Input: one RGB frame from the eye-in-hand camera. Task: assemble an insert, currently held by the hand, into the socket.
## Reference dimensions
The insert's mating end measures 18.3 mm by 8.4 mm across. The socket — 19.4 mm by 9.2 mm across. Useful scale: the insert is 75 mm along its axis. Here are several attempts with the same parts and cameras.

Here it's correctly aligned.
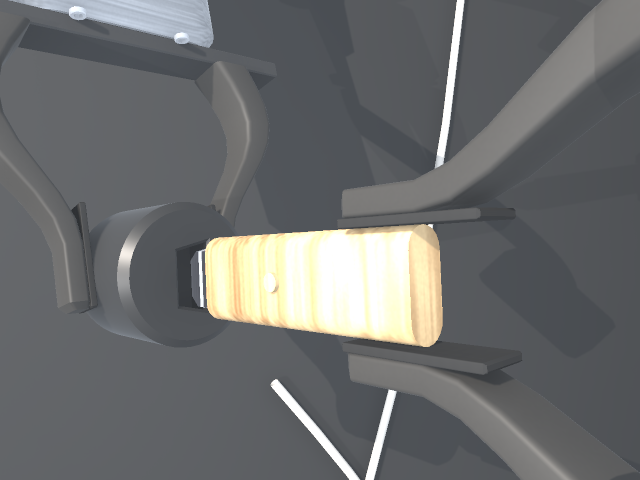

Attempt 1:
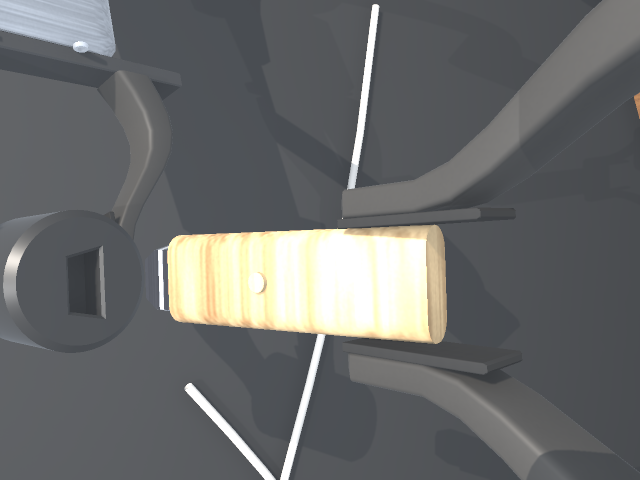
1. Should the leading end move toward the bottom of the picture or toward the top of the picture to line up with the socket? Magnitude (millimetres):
down, 2.0 mm
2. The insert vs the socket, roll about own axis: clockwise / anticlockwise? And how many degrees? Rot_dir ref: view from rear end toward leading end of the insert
0.0°
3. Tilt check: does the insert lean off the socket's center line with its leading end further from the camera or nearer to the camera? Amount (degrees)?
nearer, 7.3°
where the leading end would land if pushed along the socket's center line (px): (97, 276)
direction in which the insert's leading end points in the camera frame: [-0.83, 0.02, 0.56]

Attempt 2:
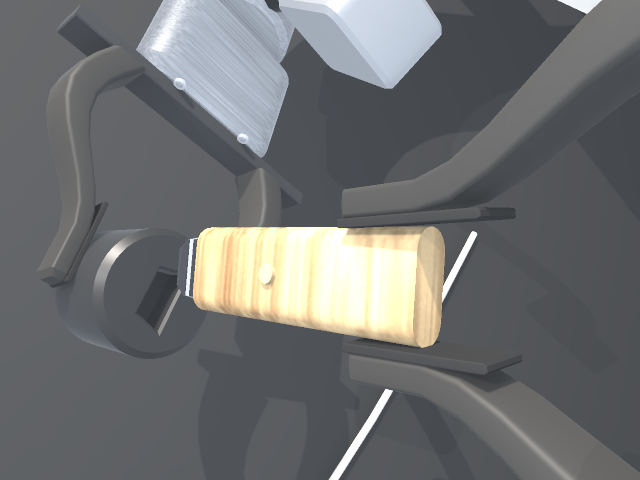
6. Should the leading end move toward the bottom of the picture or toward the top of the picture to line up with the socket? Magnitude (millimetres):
down, 9.1 mm
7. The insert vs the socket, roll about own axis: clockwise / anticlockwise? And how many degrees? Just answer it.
anticlockwise, 25.2°
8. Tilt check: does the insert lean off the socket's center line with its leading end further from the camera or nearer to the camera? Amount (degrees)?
nearer, 2.2°
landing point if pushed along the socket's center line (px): (142, 264)
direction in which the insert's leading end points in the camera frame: [-0.72, -0.01, 0.69]

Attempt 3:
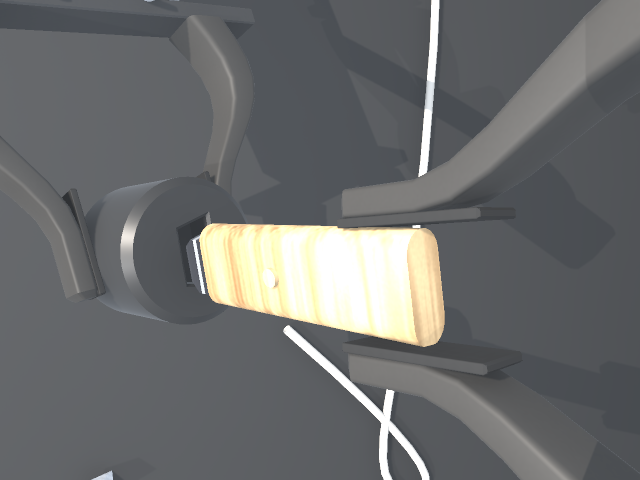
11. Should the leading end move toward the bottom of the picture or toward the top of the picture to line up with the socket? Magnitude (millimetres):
up, 2.2 mm
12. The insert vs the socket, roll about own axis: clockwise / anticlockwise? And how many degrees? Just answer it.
anticlockwise, 1.3°
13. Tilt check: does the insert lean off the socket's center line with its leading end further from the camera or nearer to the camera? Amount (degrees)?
nearer, 0.6°
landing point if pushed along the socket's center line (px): (197, 261)
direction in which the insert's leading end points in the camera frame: [-0.68, -0.03, 0.73]

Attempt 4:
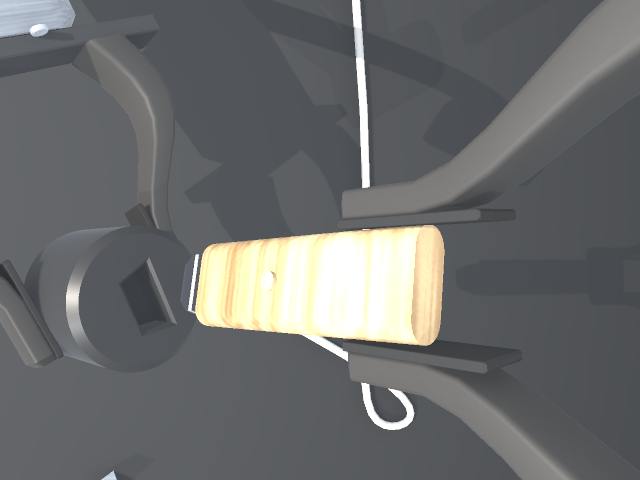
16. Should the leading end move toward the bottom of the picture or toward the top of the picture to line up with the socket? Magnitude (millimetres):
down, 5.4 mm
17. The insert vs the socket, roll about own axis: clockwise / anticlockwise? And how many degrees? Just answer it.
clockwise, 34.8°
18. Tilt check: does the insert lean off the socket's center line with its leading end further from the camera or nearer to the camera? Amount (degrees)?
further, 1.2°
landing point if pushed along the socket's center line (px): (167, 283)
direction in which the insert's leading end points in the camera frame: [-0.71, 0.06, 0.70]

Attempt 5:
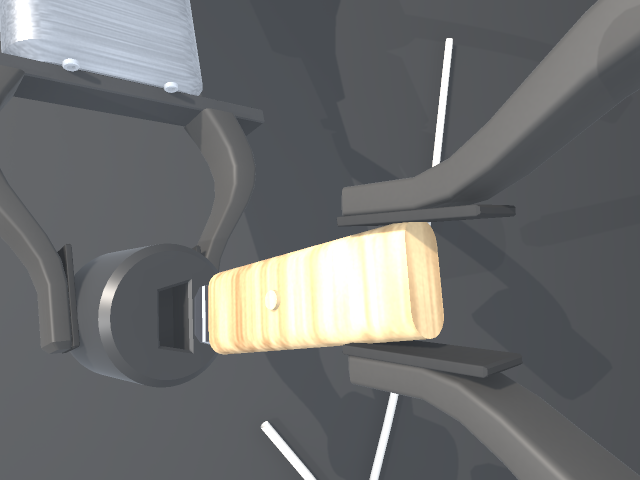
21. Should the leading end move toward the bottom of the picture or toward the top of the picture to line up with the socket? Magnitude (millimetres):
down, 0.5 mm
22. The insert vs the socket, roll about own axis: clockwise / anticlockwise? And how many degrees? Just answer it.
clockwise, 4.9°
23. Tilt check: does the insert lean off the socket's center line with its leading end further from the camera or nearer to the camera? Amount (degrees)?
further, 0.9°
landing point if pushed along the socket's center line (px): (184, 315)
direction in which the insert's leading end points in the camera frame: [-0.66, 0.19, 0.73]

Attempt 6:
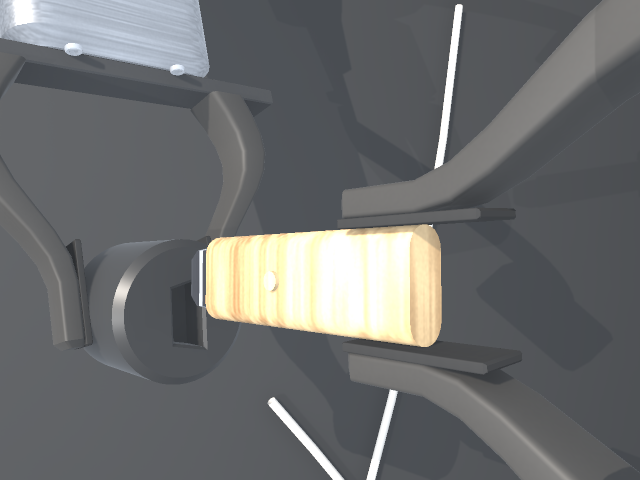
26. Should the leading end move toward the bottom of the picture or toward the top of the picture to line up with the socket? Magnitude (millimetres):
down, 10.3 mm
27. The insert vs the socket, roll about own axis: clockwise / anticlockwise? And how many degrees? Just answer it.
clockwise, 3.4°
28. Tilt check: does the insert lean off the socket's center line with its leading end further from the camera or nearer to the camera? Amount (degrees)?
0.0°
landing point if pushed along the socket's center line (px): (190, 277)
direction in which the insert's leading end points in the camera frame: [-0.67, 0.03, 0.74]

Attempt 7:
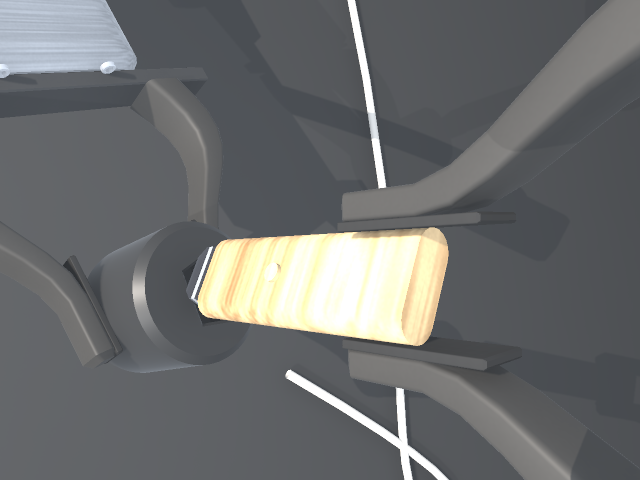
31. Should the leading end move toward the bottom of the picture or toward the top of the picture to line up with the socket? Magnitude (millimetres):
down, 4.4 mm
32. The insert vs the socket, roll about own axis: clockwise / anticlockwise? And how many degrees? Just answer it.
clockwise, 39.9°
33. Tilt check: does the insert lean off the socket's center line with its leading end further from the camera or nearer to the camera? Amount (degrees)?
further, 6.2°
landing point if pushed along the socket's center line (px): (196, 279)
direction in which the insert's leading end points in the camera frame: [-0.67, 0.03, 0.74]
